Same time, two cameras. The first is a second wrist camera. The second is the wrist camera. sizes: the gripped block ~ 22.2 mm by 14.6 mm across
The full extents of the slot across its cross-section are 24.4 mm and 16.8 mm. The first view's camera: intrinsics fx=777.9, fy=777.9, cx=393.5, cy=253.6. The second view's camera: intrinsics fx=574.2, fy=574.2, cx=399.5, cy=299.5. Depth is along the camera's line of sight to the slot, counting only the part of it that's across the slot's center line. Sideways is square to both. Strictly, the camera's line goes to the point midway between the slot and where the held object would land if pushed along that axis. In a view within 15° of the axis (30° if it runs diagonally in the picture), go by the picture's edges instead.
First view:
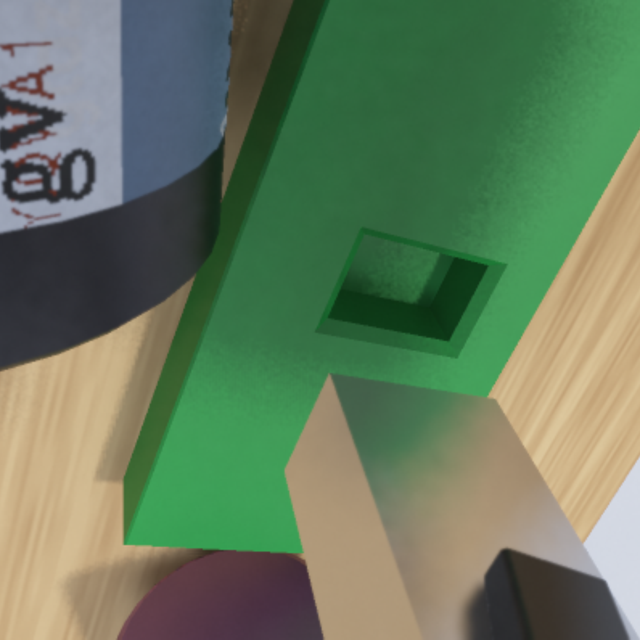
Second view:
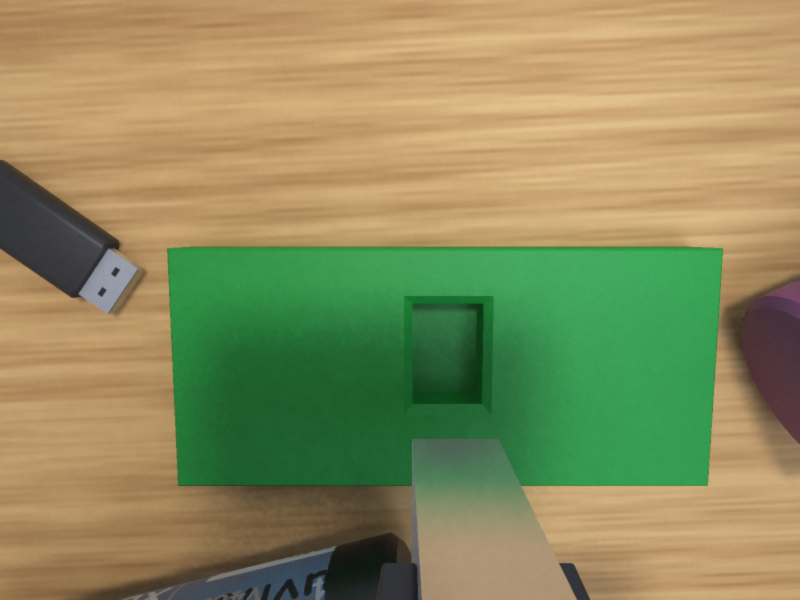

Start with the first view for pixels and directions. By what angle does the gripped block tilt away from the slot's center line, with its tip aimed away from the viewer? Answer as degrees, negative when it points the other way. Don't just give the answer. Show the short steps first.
Tip at [390, 428]
20 mm back along its center line: [447, 567]
If it were straight, that would be at [446, 566]
The difference has a component of 0.5 px away from the viewer
At about 5.98 px/mm, that's 0.5 / 5.98 = 0.1 mm
Its rear end leans asin(0.1 / 20) = 0° that way
Answer: 0
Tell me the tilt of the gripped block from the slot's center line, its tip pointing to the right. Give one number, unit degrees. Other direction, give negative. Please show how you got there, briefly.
Tip at [390, 428]
20 mm back along its center line: [447, 567]
If it were straight, that would be at [446, 566]
The difference has a component of 0.7 px to the right
At about 10.14 px/mm, that's 0.7 / 10.14 = 0.1 mm
Its rear end leans asin(0.1 / 20) = 0° that way
Answer: 0
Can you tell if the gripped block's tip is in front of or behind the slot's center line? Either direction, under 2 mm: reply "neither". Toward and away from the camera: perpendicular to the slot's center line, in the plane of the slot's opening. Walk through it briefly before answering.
The first view: tip at [390, 428], slot at [412, 297]
The second view: tip at [453, 498], slot at [448, 356]
Let g be the gap along the axis, d the offset away from the first view's camera, and s the offset to the right in the first view
s ≈ -10.9 mm
In the first view it looks 12.4 mm out along the axis: 0.63 g + 0.78 d + 0.05 s = 12.4
In the second view it looks -8.2 mm across the axis (right is positive): 0.92 d - 0.38 s = -8.2
Solving: g = 37.2 mm, d = -13.4 mm
Answer: In front
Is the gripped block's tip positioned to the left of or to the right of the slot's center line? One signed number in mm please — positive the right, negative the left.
-10.9
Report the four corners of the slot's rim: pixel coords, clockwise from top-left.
[367, 240], [493, 271], [452, 348], [329, 325]
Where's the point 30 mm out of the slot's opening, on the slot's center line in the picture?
[478, 416]
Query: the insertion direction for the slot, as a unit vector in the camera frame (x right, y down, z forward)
[-0.28, -0.50, 0.82]
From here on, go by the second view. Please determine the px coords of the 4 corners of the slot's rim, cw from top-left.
[412, 304], [484, 304], [483, 406], [412, 406]
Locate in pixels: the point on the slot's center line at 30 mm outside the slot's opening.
[462, 390]
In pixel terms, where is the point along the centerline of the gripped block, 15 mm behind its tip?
[463, 544]
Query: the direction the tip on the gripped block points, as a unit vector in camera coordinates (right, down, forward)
[0.00, -0.11, 0.99]
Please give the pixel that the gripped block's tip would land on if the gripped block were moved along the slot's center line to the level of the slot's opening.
[439, 426]
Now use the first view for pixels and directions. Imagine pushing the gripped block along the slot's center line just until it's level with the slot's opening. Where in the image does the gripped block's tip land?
[324, 267]
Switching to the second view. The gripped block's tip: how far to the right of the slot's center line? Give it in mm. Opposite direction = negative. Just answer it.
-6.6
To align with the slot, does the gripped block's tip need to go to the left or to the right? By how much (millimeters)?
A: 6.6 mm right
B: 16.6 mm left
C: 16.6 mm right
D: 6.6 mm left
A
